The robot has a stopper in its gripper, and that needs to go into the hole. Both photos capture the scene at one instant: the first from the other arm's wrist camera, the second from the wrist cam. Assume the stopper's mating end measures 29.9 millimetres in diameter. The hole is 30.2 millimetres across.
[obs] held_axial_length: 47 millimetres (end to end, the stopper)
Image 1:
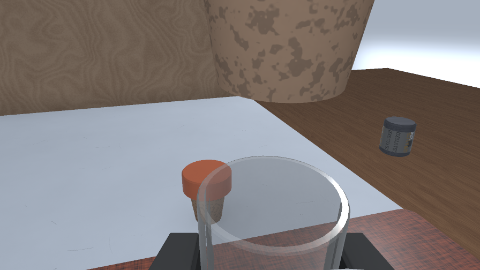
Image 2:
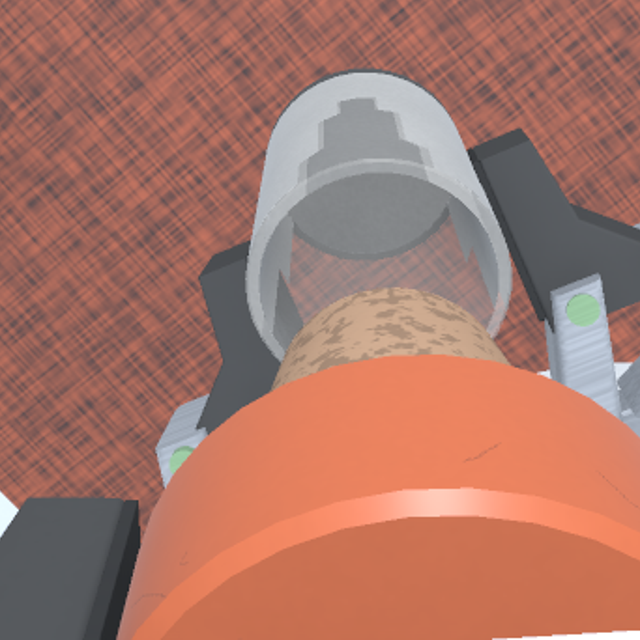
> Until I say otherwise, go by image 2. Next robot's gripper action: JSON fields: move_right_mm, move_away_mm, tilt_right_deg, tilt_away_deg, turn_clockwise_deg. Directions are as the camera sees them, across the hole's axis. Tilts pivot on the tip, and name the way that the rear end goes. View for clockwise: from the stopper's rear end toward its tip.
{"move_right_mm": 0.0, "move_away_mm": 0.1, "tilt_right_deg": 0, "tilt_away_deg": 0, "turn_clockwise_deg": 0}
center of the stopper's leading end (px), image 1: (279, 80)
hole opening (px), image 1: (271, 193)
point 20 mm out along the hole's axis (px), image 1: (277, 110)
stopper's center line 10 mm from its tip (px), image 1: (283, 24)
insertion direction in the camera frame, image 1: [-0.01, 0.90, 0.44]
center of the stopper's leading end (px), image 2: (391, 391)
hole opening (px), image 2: (378, 285)
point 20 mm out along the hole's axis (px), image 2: (388, 364)
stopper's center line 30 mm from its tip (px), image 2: (416, 601)
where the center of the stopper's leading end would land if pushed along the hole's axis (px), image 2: (378, 284)
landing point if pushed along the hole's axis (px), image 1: (271, 193)
